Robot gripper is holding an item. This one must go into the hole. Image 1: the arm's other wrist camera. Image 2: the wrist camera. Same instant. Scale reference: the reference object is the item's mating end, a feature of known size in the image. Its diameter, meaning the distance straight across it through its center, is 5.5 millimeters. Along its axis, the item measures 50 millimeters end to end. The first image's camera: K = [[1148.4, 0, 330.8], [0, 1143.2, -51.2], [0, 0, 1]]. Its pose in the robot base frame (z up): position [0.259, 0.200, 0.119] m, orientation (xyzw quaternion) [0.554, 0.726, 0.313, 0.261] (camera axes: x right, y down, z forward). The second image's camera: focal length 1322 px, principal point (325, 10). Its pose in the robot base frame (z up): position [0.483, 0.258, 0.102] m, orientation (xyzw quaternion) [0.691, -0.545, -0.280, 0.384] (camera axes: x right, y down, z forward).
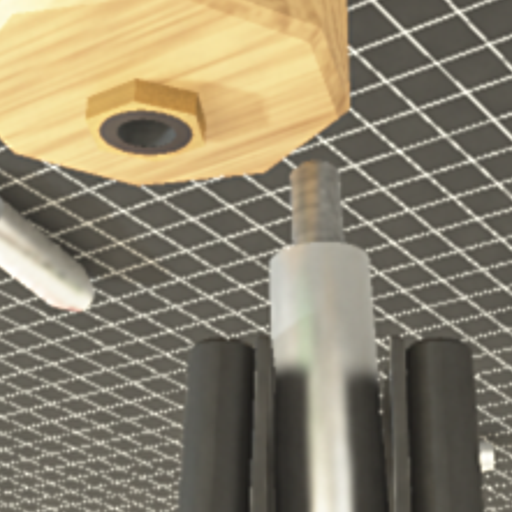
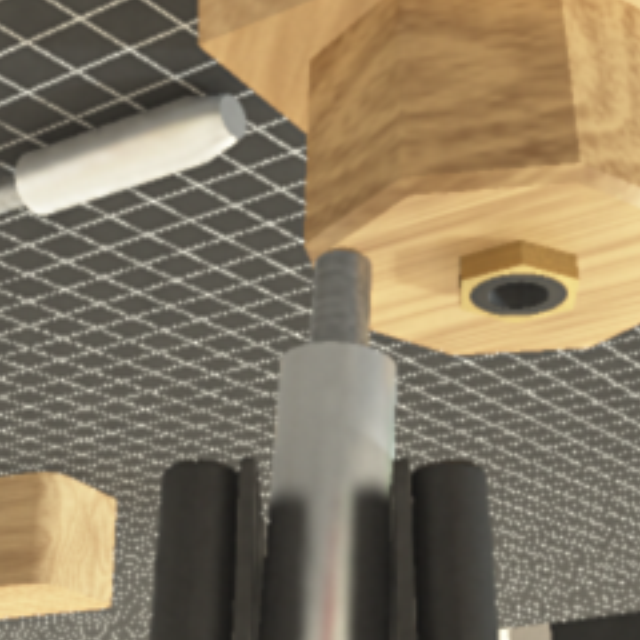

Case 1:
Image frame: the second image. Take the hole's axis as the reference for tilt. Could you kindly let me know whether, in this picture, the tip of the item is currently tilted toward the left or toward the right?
The tip is tilted toward the right.
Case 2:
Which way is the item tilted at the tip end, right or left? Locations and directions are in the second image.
Right
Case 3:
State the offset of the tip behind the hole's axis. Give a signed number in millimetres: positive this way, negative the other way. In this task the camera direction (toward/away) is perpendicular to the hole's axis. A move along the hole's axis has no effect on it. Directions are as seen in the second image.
-9.7
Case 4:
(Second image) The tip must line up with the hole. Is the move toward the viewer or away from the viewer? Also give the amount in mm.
Away, 9.7 mm
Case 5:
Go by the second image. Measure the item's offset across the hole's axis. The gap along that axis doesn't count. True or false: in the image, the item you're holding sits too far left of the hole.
True
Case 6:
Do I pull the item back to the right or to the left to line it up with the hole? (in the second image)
right
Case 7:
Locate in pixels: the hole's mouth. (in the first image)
(146, 133)
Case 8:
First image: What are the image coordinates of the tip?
(314, 168)
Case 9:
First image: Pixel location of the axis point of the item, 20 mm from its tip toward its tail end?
(323, 347)
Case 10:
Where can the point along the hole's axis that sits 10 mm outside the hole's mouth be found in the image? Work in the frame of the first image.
(137, 221)
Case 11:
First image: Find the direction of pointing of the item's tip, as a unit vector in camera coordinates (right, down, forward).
[-0.06, -0.79, 0.61]
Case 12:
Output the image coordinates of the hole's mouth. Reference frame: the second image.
(518, 295)
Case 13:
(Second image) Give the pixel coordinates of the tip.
(343, 256)
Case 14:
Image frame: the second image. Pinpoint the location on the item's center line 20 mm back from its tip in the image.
(332, 464)
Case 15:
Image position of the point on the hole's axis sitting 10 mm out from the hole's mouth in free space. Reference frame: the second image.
(526, 391)
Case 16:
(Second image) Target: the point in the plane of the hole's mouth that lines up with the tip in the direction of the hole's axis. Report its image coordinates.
(343, 254)
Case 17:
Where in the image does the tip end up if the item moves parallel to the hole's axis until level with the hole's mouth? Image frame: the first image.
(314, 166)
